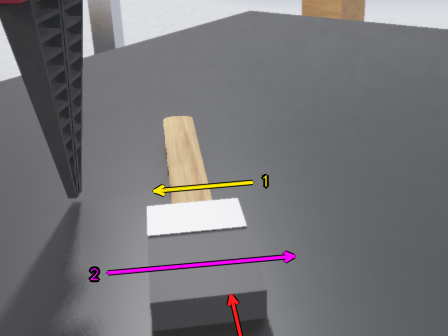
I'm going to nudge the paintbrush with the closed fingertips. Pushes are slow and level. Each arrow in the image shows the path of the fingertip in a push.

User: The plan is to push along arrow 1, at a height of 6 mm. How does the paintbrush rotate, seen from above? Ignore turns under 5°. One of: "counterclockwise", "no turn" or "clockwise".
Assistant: counterclockwise
